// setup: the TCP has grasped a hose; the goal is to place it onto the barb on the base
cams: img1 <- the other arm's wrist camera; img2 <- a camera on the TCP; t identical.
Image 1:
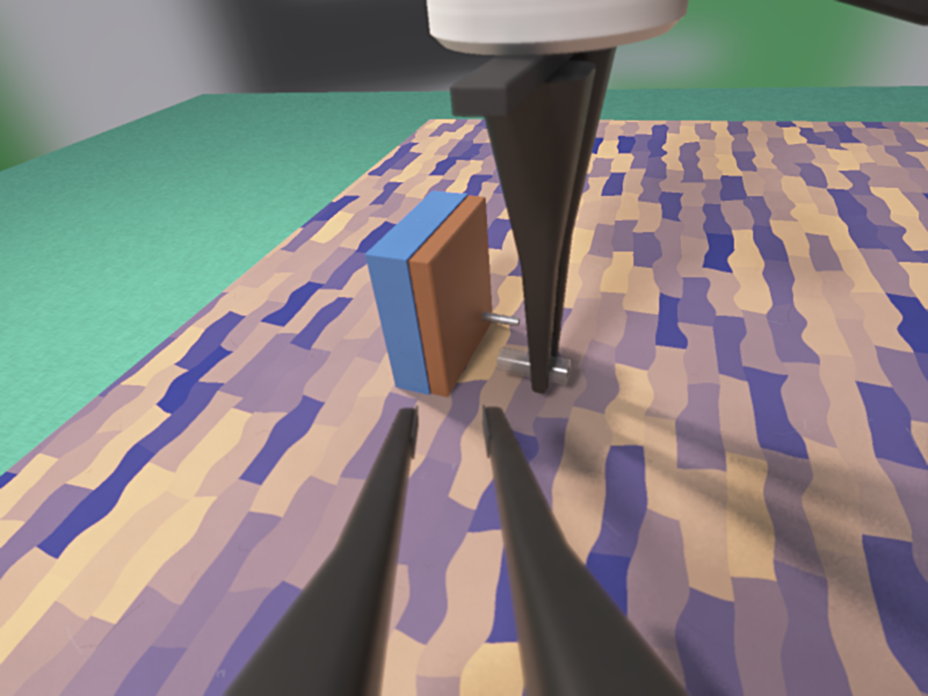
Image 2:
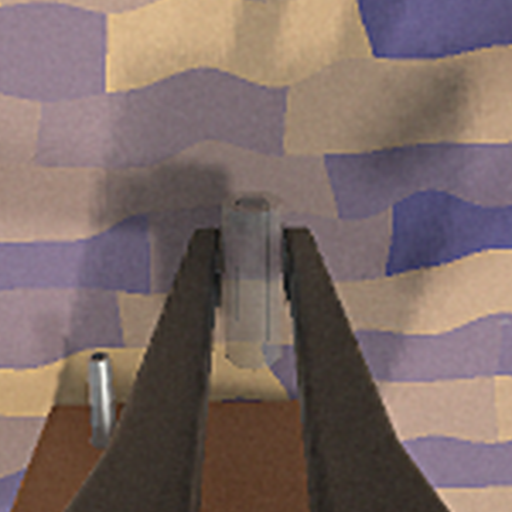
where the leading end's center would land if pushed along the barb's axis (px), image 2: (253, 354)
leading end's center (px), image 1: (499, 358)
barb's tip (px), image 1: (518, 322)
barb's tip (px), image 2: (98, 356)
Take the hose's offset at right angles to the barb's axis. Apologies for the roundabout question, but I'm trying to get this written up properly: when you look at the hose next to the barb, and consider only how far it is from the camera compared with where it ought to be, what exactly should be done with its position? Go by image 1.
Move it farther from the camera
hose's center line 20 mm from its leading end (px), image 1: (544, 367)
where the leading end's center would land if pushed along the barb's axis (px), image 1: (499, 358)
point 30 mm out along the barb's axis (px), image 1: (581, 332)
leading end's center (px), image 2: (253, 353)
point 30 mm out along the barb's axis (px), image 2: (87, 204)
